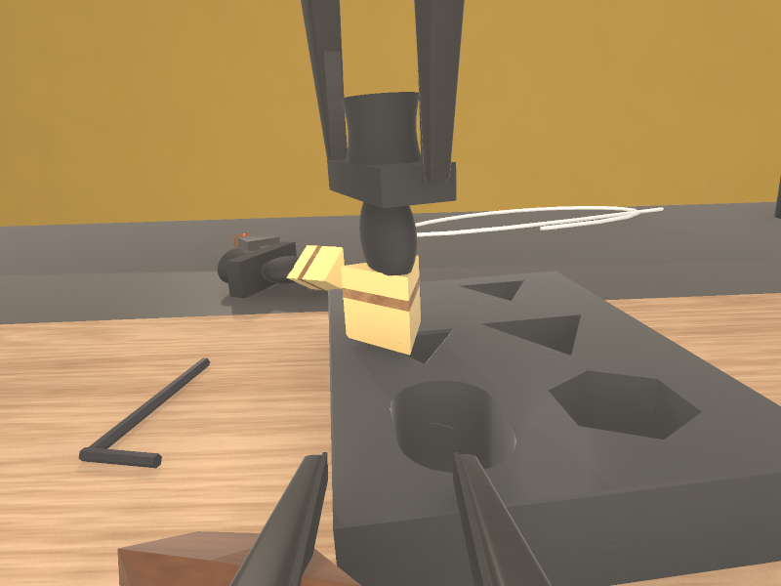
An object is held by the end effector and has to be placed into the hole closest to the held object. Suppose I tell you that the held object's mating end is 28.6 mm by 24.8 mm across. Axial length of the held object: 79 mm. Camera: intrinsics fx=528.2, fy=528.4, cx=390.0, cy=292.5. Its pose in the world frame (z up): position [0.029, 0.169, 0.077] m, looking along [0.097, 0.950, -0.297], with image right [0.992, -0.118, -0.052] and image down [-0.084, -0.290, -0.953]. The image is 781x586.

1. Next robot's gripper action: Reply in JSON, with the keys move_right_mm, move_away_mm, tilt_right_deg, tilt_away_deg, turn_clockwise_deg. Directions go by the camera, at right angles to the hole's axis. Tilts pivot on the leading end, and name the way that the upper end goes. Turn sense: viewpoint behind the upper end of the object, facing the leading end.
{"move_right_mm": 7.9, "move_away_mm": 1.1, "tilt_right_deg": 0, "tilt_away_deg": 0, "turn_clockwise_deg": 14}

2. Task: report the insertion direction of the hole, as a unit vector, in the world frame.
[0.00, 0.00, -1.00]

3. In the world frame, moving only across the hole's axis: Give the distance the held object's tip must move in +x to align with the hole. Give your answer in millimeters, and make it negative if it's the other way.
8

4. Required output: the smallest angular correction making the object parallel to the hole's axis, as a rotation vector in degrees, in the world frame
[0, 0, 0]

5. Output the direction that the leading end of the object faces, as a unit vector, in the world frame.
[0.00, 0.00, -1.00]

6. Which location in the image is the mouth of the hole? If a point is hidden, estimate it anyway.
(415,341)

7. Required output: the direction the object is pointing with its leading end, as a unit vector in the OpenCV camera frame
[0.05, 0.95, 0.30]

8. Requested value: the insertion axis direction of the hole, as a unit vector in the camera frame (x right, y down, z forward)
[0.05, 0.95, 0.30]

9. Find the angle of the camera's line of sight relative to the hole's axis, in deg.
67.3°

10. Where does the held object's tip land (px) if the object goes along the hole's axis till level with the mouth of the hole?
(393,344)
